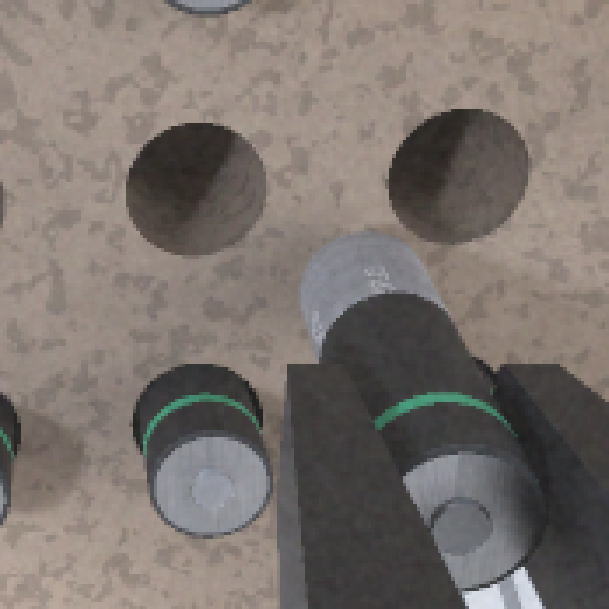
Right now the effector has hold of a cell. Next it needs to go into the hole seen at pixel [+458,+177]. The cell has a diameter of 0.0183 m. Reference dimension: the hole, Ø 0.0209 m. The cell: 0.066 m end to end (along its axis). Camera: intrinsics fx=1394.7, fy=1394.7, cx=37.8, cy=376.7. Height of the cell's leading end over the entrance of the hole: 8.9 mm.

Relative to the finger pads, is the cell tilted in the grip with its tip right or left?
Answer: right
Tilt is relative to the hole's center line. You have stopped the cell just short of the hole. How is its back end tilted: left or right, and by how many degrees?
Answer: Left, 3.1°
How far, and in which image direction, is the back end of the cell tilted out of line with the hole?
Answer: 3.1° to the left
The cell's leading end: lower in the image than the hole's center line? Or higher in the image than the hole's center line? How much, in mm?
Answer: 14 mm lower
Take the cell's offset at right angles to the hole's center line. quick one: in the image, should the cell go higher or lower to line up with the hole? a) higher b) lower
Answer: a
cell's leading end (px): (362, 290)
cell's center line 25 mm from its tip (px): (391, 361)
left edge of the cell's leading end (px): (299, 288)
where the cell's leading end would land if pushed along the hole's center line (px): (349, 268)
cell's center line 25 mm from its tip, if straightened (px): (402, 362)
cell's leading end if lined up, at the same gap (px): (475, 196)
